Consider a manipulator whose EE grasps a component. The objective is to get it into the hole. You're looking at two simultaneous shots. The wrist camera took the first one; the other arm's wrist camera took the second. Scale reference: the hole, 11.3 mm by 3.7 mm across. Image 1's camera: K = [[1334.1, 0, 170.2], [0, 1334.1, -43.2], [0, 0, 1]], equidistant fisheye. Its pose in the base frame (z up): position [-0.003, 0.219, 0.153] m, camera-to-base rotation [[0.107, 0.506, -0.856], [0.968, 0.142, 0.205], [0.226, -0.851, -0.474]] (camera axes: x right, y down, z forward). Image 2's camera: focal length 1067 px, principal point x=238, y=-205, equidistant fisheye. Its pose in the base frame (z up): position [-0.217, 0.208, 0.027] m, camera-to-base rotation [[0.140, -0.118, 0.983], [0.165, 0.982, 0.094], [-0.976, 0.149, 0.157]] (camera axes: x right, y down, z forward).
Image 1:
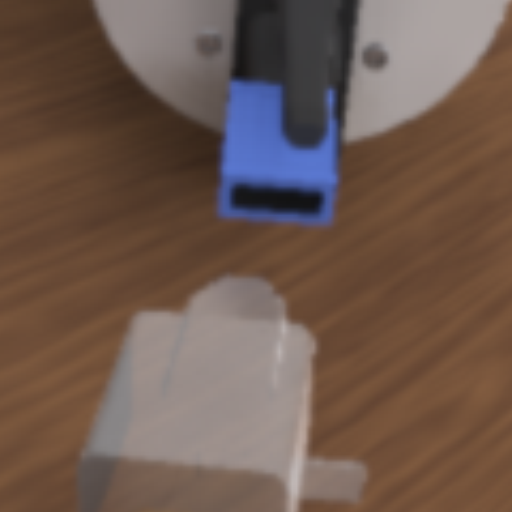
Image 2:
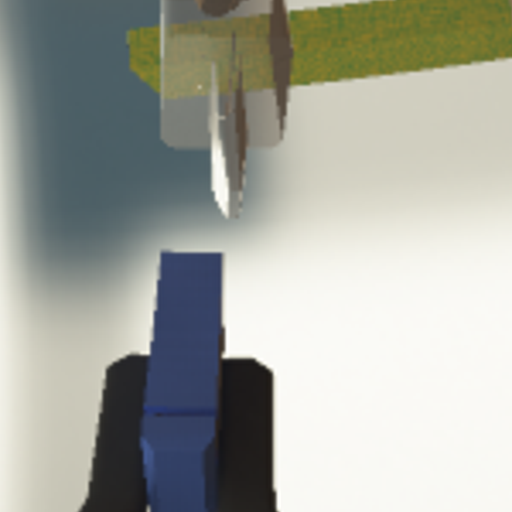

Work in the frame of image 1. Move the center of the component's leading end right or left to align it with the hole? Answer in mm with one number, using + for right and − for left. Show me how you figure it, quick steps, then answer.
Tip at x=245, y=282, hole at x=276, y=199
Gap along the axis ≈ 12.0 mm
Pushed straight in, it lands at x=249, y=224
Its miss has a component of 26.5 px left
Scale that way ≈ 8.23 px/mm
Offset = 26.5 / 8.23 = 3.2 mm
Final answer: +3.2
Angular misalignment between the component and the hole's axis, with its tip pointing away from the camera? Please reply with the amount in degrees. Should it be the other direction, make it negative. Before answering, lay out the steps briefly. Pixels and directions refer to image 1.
Tip at x=245, y=282
30 mm back along its center line: x=204, y=444
If it were straight, that would be at x=231, y=464
The difference has a component of 17.0 px towards the camera
At about 7.31 px/mm, that's 17.0 / 7.31 = 2.3 mm
Its rear end leans asin(2.3 / 30) = 4° that way, so its tip points away from the camera
Final answer: +4
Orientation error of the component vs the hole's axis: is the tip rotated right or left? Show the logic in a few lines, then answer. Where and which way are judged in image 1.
Tip at x=245, y=282
30 mm back along its center line: x=204, y=444
If it were straight, that would be at x=231, y=464
The difference has a component of 28.2 px left
At about 10.43 px/mm, that's 28.2 / 10.43 = 2.7 mm
Its rear end leans asin(2.7 / 30) = 5° that way, so its tip points right
Final answer: right
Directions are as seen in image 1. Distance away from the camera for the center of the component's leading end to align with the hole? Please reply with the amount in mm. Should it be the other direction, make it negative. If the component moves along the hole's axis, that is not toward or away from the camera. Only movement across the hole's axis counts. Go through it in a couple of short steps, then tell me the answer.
Image 1: tip at x=245, y=282, hole at x=276, y=199
Image 2: tip at x=233, y=205, hole at x=193, y=299
Let g be the gap along the axis, d the offset away from image 1's camera, and s the offset to the right in image 1
s ≈ -3.2 mm
In image 1 it looks 9.7 mm out along the axis: 0.55 g + 0.84 d + 0.02 s = 9.7
In image 2 it looks 10.9 mm out along the axis: 0.71 g + 0.03 d - 0.7 s = 10.9
Solving: g = 12.0 mm, d = 3.7 mm
Final answer: -3.7
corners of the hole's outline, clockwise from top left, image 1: x=231, y=183, x=325, y=190, x=321, y=216, x=229, y=208
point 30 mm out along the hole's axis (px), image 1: x=270, y=359
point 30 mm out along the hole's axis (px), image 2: x=205, y=131
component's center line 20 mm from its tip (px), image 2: x=225, y=92
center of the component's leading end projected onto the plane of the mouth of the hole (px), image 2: x=231, y=279
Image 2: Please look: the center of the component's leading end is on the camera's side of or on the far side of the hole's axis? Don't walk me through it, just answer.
camera's side
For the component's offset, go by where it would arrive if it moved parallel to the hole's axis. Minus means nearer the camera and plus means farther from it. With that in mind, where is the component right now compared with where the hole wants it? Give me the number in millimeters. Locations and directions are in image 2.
-3.3 mm
